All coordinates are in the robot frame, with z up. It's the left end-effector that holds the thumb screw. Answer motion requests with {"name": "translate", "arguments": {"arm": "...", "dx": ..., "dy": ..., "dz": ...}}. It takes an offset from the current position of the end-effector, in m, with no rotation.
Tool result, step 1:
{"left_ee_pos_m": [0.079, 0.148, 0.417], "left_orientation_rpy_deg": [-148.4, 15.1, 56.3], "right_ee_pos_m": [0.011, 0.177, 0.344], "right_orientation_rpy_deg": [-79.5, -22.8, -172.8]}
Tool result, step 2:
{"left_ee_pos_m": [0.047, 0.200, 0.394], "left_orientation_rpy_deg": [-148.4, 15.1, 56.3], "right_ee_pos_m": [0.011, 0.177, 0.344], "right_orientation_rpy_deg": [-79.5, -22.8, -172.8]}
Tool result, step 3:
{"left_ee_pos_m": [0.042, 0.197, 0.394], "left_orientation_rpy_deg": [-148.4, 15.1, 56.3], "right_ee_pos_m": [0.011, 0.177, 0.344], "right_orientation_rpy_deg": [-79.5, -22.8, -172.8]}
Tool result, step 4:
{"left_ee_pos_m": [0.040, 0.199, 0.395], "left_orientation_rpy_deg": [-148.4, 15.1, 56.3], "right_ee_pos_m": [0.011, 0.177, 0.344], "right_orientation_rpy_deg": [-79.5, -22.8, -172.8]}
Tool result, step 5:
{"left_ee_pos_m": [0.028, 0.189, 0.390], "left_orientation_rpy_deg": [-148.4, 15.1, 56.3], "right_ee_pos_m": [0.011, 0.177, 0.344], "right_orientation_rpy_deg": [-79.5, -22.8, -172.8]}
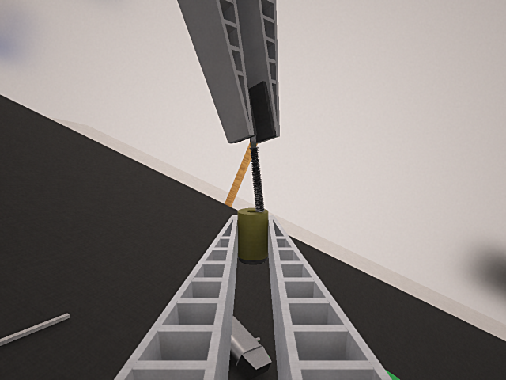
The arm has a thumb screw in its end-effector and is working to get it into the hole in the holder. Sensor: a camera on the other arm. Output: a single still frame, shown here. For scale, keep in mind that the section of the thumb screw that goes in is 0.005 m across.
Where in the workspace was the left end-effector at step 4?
[0.040, 0.199, 0.395]

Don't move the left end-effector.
{"name": "translate", "arguments": {"arm": "left", "dx": 0.000, "dy": 0.000, "dz": 0.000}}

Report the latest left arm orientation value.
[-148.4, 15.1, 56.3]
